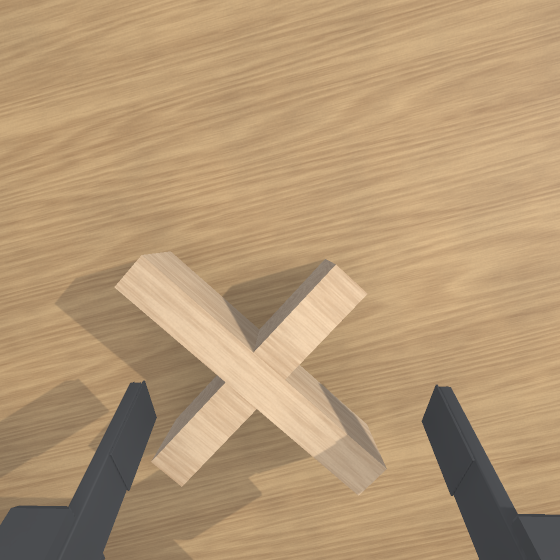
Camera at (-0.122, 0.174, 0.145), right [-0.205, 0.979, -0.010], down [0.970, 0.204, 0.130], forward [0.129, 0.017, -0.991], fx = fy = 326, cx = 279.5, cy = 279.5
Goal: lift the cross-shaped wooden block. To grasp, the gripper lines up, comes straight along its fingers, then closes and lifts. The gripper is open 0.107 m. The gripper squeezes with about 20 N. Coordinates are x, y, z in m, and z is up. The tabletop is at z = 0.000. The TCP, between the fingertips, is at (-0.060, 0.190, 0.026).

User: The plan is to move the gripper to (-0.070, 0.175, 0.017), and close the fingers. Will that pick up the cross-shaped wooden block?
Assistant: Yes
